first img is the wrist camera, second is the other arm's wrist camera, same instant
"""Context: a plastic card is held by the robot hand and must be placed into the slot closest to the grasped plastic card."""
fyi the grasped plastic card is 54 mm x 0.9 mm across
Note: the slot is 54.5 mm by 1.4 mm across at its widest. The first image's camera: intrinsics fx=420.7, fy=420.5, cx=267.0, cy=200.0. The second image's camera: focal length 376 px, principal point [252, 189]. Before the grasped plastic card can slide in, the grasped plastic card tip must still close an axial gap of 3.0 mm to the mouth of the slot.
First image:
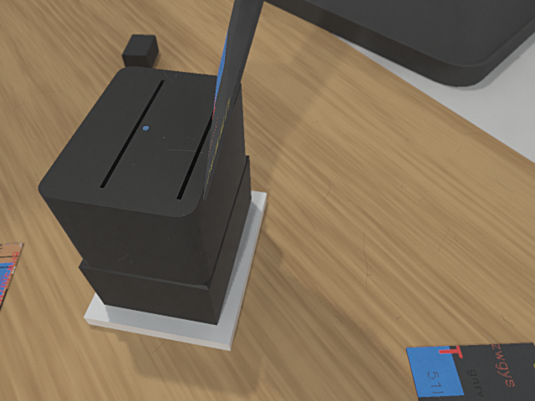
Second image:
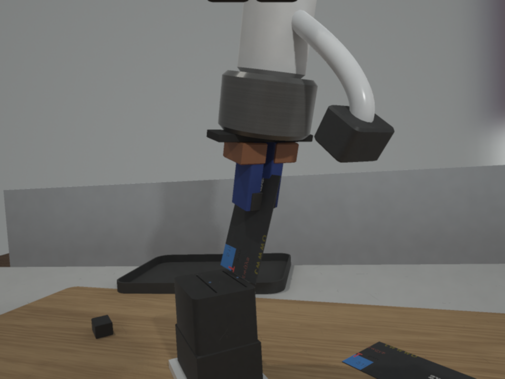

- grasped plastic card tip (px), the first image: [212, 130]
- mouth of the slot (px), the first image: [204, 136]
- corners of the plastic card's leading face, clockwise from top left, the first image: [217, 77], [219, 77], [206, 197], [203, 196]
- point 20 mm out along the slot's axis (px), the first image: [196, 85]
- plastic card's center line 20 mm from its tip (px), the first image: [223, 85]
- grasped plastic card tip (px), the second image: [236, 274]
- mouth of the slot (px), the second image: [233, 278]
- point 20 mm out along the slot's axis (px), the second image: [232, 254]
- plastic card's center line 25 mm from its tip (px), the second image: [243, 244]
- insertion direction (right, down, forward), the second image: [0.05, 1.00, 0.05]
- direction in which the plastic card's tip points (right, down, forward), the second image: [-0.23, 0.97, -0.02]
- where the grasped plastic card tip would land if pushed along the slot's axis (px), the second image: [237, 277]
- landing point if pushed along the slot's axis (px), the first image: [213, 137]
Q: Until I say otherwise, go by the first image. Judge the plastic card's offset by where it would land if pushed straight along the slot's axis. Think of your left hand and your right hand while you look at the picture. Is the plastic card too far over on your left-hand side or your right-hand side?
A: It's too far over on the right-hand side.
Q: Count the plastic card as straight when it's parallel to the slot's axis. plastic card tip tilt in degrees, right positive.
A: -14
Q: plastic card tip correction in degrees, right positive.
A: 14
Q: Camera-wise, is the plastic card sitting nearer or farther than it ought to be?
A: nearer
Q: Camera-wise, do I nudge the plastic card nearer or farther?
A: farther
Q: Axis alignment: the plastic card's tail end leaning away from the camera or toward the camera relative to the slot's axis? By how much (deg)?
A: 9° toward
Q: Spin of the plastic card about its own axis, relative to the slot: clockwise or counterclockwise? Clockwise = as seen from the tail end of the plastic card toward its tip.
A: counterclockwise
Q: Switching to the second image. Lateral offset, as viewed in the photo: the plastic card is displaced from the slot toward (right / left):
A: Right
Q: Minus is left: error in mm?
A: 2.8 mm
